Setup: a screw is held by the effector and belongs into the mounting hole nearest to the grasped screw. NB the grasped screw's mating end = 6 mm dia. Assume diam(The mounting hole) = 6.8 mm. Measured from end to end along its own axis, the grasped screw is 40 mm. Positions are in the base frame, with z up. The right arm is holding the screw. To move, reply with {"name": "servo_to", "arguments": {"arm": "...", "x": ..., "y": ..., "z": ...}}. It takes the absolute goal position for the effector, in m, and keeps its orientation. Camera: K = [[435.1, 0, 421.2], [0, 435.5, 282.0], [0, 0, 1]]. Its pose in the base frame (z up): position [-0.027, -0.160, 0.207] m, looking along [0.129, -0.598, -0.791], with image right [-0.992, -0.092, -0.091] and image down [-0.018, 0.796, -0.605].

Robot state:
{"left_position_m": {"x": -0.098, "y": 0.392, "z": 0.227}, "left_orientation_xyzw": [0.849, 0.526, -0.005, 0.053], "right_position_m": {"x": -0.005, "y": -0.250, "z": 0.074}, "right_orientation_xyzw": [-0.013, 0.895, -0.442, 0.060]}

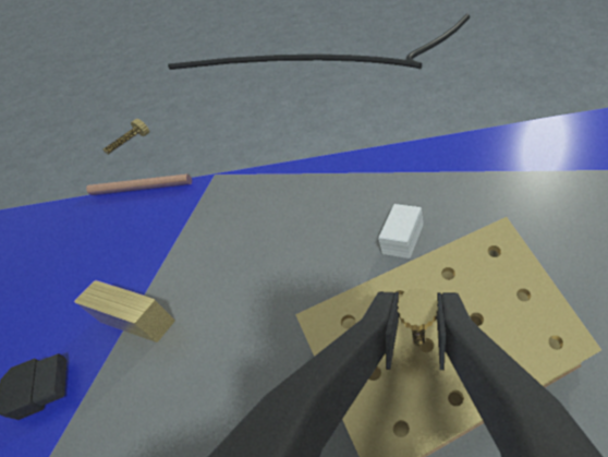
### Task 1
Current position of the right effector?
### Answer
{"x": -0.005, "y": -0.250, "z": 0.074}
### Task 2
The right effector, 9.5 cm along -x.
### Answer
{"name": "servo_to", "arguments": {"arm": "right", "x": -0.100, "y": -0.250, "z": 0.074}}
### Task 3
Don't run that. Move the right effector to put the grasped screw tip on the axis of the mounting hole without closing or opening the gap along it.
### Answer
{"name": "servo_to", "arguments": {"arm": "right", "x": -0.009, "y": -0.249, "z": 0.073}}
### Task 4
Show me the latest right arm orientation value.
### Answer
[-0.013, 0.895, -0.442, 0.060]
